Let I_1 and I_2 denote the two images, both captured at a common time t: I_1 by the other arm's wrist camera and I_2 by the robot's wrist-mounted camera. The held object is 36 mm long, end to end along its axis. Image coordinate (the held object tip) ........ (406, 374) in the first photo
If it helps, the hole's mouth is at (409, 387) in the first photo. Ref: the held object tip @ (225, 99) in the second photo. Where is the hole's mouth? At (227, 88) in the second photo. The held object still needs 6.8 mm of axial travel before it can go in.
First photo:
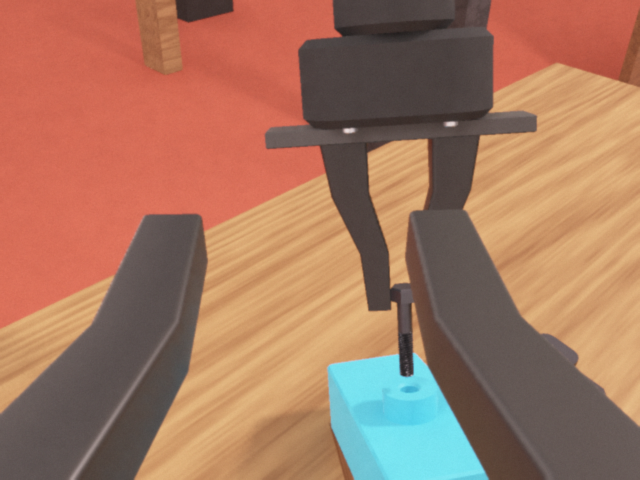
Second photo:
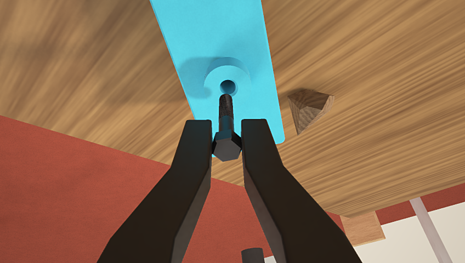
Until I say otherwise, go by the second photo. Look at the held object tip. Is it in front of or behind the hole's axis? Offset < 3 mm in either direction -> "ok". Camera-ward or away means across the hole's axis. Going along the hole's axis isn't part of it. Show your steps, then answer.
The second photo: leading end at (225, 99), hole at (227, 88)
The first photo: leading end at (406, 374), hole at (409, 387)
Let g be the gap along the axis, d the offset away from the second photo's camera, and s the offset to the right in the second photo
s ≈ -1.0 mm
In the second photo it looks 4.8 mm out along the axis: 0.43 g + 0.9 d + 0.01 s = 4.8
In the first photo it looks 5.1 mm out along the axis: 0.9 g - 0.44 d + 0.04 s = 5.1
Solving: g = 6.7 mm, d = 2.1 mm
So: ok

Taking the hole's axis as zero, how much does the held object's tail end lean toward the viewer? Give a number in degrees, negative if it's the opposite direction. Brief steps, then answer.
Leading end at (225, 99)
30 mm back along its center line: (226, 140)
If it were straight, that would be at (226, 139)
The difference has a component of 0.4 px away from the viewer
At about 2.32 px/mm, that's 0.4 / 2.32 = 0.2 mm
Its tail end leans asin(0.2 / 30) = 0° that way
So: 0
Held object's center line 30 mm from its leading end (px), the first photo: (404, 301)
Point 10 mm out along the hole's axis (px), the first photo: (408, 364)
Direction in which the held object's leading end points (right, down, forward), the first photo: [0.06, 0.97, 0.23]
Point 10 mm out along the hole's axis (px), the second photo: (228, 98)
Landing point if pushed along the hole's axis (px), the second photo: (225, 92)
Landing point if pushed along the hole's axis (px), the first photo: (407, 390)
